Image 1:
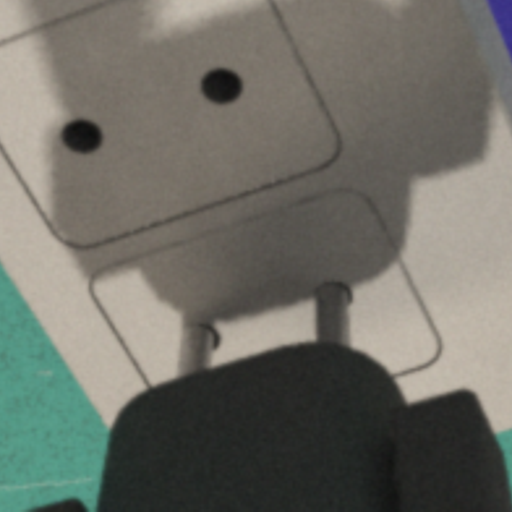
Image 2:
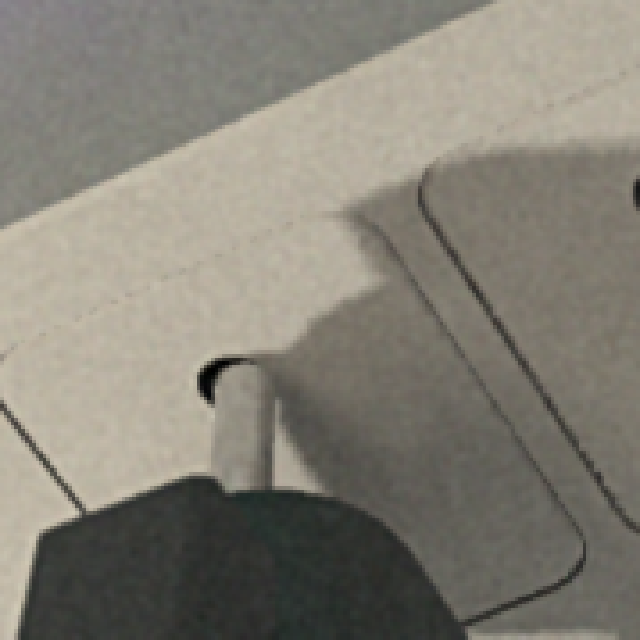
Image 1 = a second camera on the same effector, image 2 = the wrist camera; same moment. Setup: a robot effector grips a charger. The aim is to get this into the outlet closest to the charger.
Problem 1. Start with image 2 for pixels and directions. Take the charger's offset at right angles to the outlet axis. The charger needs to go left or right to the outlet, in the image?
Left

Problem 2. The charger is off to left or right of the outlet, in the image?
Right
